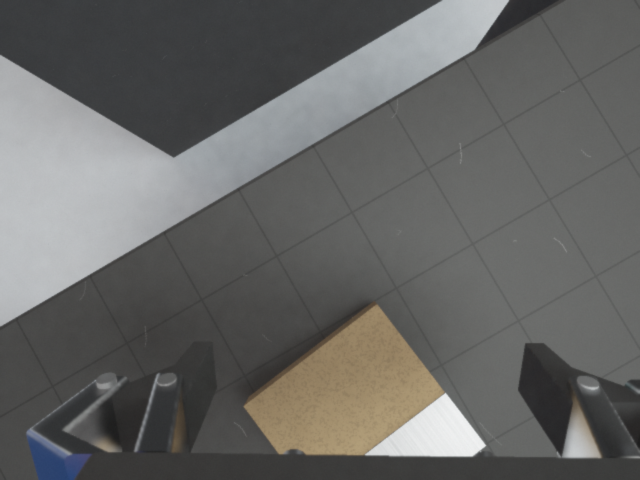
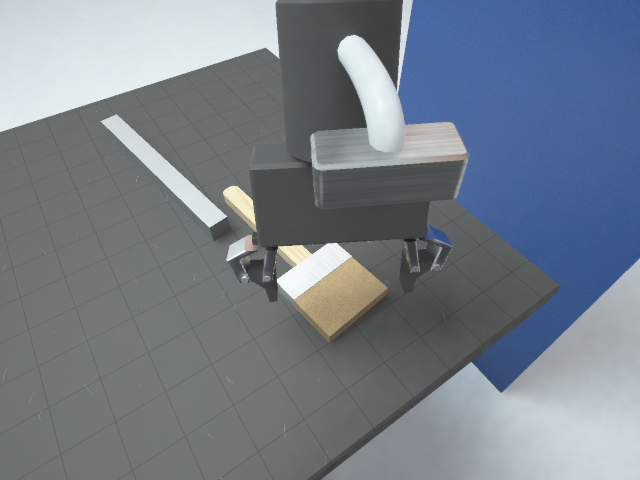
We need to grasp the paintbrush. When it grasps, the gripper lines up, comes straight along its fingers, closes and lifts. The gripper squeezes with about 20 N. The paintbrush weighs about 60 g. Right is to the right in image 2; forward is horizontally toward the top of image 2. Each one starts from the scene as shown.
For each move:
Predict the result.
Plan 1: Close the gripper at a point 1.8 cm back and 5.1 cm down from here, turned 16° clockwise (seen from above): A finger catches its edge, and pushes it aside.
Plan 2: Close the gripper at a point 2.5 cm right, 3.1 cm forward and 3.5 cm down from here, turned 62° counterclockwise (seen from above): The fingers miss it, and close on air.
